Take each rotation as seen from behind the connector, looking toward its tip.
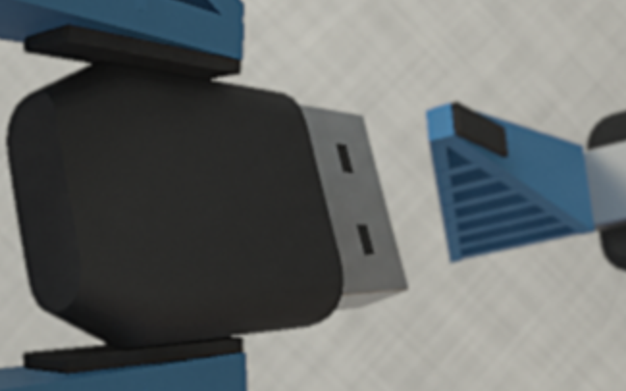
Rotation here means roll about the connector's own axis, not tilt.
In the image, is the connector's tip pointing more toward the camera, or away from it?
Away
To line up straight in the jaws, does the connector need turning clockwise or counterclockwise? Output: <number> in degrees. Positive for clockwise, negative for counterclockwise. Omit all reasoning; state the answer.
17
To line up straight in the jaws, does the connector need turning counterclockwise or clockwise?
Clockwise
